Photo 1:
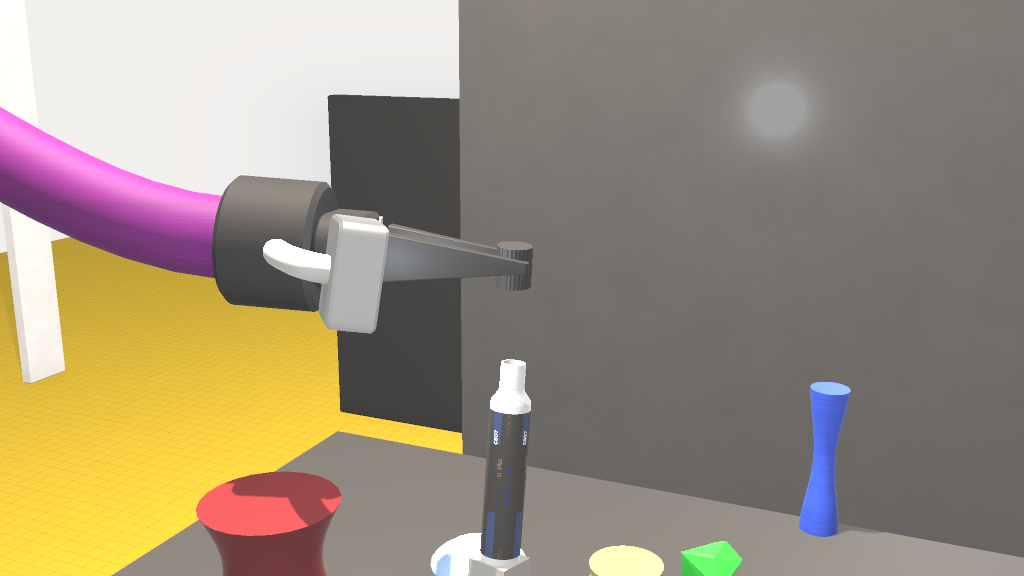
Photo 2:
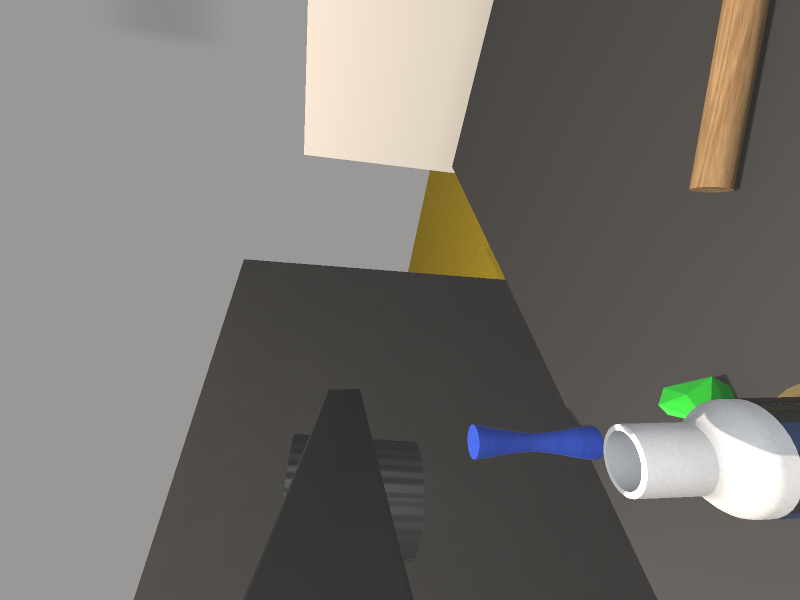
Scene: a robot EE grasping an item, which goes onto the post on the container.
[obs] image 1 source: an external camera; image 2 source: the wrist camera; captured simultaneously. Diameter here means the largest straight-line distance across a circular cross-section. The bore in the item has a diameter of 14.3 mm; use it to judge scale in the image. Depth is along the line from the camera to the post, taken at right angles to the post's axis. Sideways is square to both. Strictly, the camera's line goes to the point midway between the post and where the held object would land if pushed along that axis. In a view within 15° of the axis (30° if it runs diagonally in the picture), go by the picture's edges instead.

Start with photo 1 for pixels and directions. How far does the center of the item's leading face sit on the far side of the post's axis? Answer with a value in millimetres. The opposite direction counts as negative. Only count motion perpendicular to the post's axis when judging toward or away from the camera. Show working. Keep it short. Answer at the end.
Photo 1: leading end at x=513, y=285, post at x=513, y=362
Photo 2: leading end at x=411, y=498, post at x=622, y=460
Let g be the gap along the axis, d the offset away from photo 1's camera, and s the offset to the right in photo 1
s ≈ -3.2 mm
In photo 1 it looks 41.3 mm out along the axis: 0.97 g + 0.24 d = 41.3
In photo 2 it looks 5.2 mm across the axis (down is positive): 0.78 d - 0.62 s = 5.2
Solving: g = 41.6 mm, d = 4.1 mm
Final answer: 4.1
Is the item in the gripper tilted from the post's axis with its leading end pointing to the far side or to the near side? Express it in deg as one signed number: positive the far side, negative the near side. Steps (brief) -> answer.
If it were straight, the item would be seen about 81° from end-on
It's seen about 74° from end-on
Its tail end leans 81 - 74 = 7° to the near side, so its leading end points to the far side
Final answer: 7
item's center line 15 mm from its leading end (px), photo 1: x=514, y=258
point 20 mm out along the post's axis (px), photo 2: x=522, y=463
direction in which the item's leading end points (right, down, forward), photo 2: [0.98, 0.11, 0.14]
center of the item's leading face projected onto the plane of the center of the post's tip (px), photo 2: x=628, y=489
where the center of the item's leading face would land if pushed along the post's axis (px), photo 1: x=507, y=360
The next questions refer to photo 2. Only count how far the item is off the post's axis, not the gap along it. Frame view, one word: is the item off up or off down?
down
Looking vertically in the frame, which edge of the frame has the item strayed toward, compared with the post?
The bottom edge
